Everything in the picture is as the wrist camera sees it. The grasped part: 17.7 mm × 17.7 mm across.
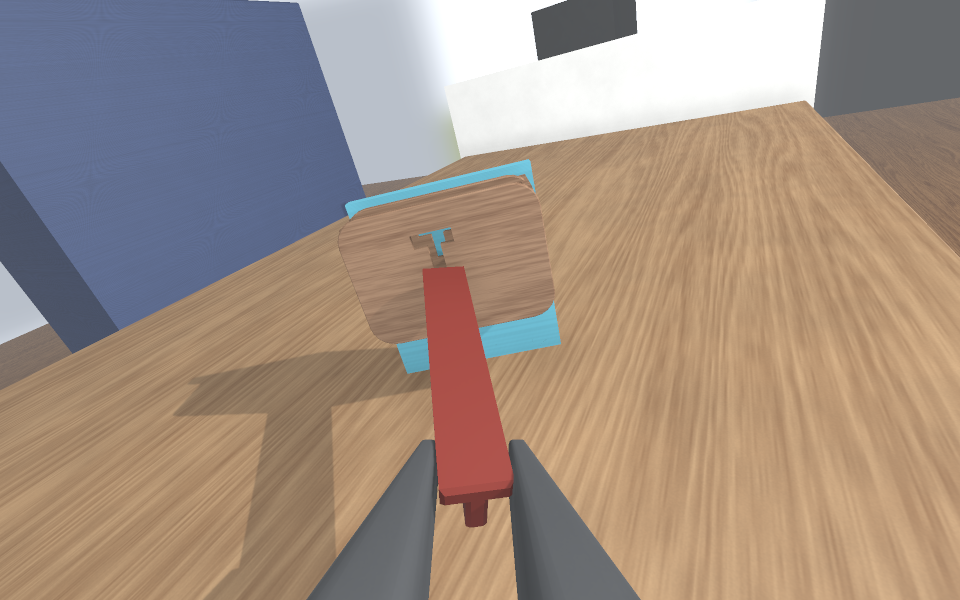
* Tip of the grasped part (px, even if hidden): (443, 283)
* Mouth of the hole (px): (435, 251)
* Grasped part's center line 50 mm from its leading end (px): (455, 361)
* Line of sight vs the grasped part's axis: 32.6°
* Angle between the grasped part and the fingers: 10.1°
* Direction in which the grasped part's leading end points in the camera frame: [-0.14, -0.55, 0.82]
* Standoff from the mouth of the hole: 1.4 mm
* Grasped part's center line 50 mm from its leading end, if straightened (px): (433, 346)
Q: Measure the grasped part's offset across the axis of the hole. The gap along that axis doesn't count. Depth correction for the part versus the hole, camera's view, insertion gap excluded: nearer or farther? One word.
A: nearer
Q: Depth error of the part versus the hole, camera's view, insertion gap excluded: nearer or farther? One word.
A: farther
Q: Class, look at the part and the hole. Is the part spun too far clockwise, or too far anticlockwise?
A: clockwise
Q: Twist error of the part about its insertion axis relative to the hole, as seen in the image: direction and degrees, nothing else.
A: clockwise 13.1°
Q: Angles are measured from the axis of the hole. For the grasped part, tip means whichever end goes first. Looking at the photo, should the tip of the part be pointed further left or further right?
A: It should be pointed further right.
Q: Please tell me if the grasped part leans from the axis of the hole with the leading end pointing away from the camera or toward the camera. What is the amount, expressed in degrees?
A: Toward, 6.0°
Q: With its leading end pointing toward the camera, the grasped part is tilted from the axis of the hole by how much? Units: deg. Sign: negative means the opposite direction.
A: +6.0
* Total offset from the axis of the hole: 14.7 mm
